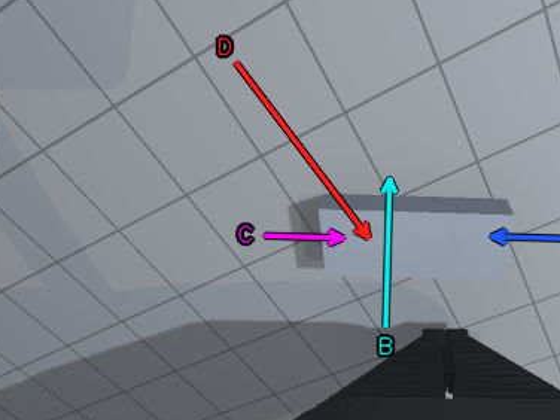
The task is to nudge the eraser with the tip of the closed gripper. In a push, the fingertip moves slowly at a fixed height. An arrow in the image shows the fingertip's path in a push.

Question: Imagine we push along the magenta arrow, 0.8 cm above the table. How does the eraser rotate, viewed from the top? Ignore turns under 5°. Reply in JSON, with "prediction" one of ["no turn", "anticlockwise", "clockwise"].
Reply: {"prediction": "no turn"}

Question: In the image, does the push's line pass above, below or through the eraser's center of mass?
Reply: Through it

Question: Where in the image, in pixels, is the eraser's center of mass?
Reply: (415, 237)

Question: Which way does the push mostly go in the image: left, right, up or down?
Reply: right
